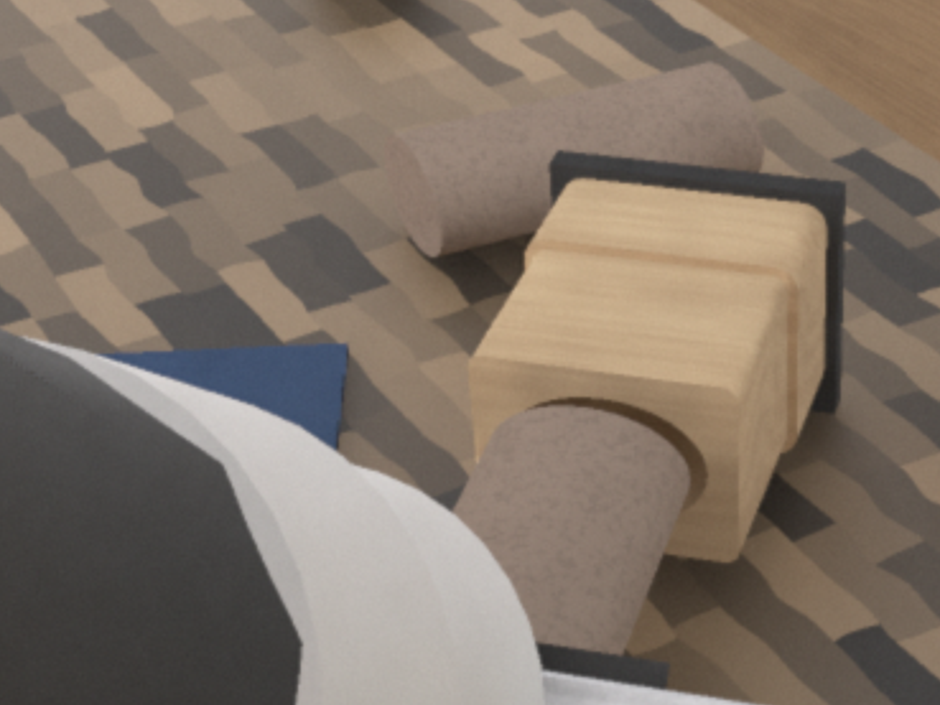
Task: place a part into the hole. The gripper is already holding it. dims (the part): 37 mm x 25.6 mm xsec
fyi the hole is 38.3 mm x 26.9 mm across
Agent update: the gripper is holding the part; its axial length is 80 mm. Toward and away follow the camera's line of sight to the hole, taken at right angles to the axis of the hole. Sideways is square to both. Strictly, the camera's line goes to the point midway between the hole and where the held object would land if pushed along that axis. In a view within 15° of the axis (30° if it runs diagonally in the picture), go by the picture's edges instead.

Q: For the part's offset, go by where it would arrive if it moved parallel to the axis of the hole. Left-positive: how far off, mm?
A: 2.2 mm

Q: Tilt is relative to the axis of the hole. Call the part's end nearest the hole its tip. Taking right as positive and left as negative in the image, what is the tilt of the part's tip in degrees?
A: -2°

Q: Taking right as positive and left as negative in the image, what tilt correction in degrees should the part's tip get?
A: 2°

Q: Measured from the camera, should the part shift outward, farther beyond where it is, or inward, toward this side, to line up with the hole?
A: Outward

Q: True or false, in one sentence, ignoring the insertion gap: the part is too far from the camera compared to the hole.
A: False, it is not too far from the camera.

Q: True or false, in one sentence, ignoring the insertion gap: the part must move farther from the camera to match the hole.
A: True, it must move farther from the camera.

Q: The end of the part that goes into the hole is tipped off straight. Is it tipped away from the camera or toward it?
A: toward

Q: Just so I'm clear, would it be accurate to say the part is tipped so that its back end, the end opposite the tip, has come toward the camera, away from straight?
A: No
